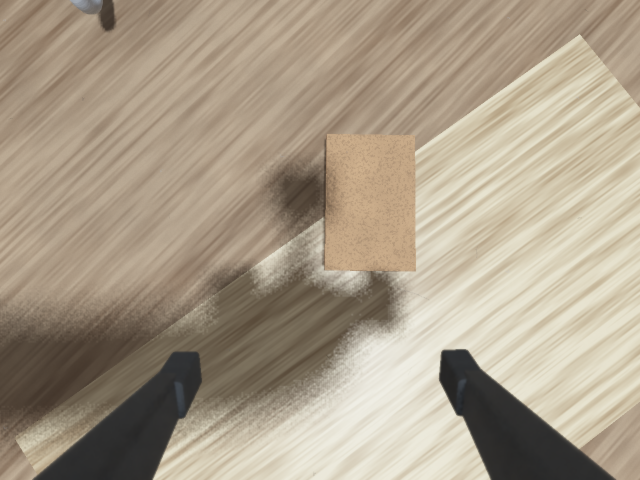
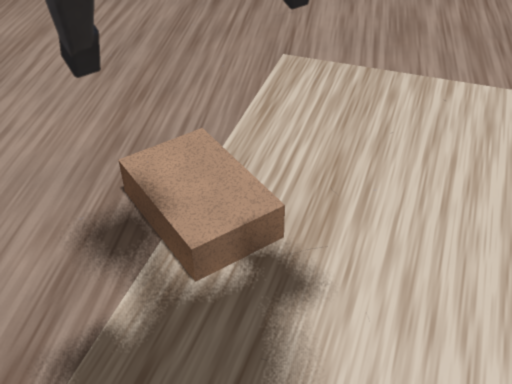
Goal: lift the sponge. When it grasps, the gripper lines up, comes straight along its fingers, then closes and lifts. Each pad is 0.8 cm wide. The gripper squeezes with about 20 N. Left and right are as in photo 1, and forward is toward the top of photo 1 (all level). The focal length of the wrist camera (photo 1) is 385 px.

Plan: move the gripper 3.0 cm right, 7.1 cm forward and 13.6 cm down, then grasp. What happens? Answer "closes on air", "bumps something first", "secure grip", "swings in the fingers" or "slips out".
secure grip

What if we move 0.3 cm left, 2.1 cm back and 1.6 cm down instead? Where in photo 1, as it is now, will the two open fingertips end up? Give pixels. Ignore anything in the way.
[206, 421] and [418, 419]

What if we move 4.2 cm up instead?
[132, 421] and [508, 418]

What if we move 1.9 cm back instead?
[199, 433] and [441, 431]

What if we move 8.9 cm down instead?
[252, 326] and [387, 324]
